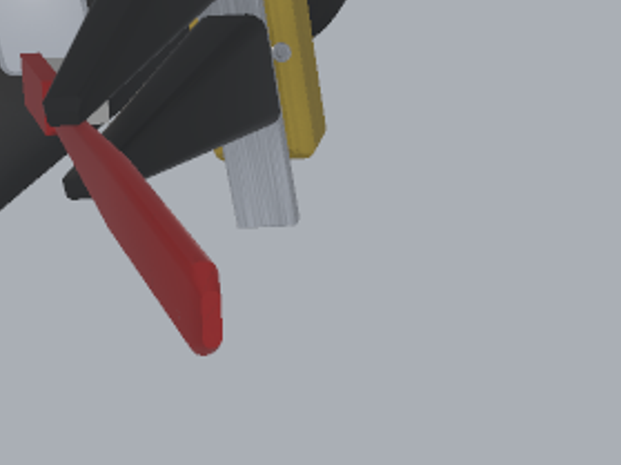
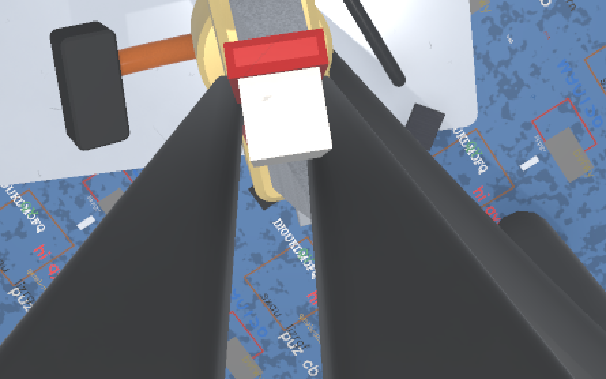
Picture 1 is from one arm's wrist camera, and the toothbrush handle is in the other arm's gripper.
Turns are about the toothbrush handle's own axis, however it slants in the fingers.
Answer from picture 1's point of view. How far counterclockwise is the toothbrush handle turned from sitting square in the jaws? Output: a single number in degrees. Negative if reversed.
-8.8
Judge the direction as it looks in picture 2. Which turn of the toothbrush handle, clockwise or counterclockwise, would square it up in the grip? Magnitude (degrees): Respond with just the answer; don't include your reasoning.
Clockwise, 8.8°
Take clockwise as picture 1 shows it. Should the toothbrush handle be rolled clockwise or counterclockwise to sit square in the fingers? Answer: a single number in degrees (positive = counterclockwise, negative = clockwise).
8.8
